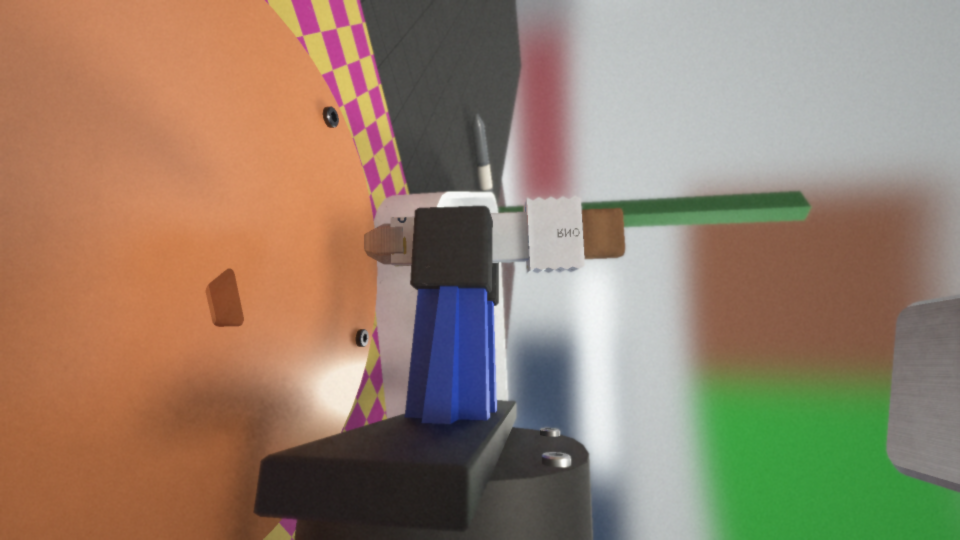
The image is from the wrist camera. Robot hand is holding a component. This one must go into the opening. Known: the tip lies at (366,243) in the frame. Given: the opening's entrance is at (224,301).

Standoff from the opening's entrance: 15.5 mm

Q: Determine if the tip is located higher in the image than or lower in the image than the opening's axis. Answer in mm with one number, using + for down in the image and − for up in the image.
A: -11.9

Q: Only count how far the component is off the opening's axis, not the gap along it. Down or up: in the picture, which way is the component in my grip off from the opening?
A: up
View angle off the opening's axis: 45.6 degrees
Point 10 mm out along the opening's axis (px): (270,301)

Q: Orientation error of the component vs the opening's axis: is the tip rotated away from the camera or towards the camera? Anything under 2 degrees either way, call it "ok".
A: Towards

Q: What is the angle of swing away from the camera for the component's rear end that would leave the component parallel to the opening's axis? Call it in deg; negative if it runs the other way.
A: -11.6

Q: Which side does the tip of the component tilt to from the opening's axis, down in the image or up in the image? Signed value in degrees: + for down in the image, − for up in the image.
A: 0.8
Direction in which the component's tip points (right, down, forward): [-1.00, 0.04, 0.01]
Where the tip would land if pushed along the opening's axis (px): (310,245)

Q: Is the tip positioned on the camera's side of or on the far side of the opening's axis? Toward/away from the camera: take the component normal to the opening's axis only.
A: Far side

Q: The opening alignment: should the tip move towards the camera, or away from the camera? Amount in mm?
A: Towards, 27.1 mm

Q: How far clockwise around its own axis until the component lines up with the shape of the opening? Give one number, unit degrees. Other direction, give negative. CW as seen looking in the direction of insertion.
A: -18.5
